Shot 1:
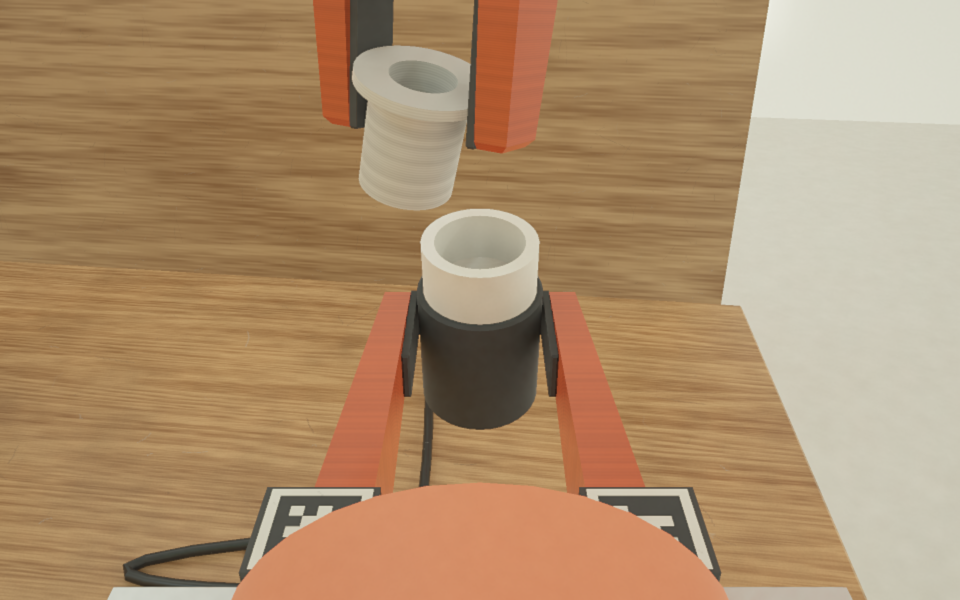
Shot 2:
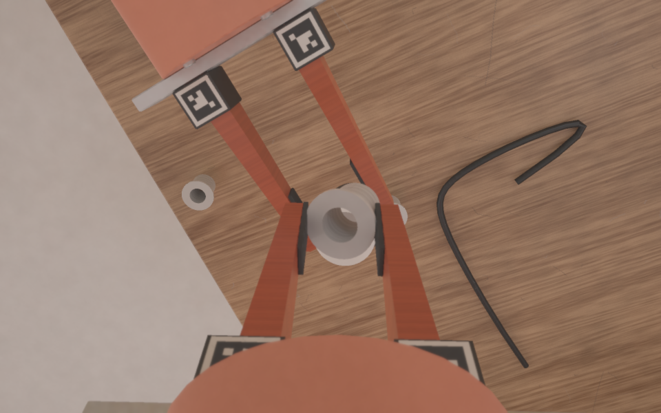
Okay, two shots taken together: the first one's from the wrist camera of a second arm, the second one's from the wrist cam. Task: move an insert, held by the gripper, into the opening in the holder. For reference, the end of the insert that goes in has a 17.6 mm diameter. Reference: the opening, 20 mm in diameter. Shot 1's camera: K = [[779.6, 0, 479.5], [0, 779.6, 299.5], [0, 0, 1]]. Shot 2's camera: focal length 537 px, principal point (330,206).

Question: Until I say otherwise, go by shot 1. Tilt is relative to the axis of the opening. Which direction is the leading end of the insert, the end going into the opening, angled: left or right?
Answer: left
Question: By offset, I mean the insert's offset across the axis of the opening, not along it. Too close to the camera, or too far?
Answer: Too close.
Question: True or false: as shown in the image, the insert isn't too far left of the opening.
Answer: False
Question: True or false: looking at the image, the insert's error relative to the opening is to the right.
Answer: False
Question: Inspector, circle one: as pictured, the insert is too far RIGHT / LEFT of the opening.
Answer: Left
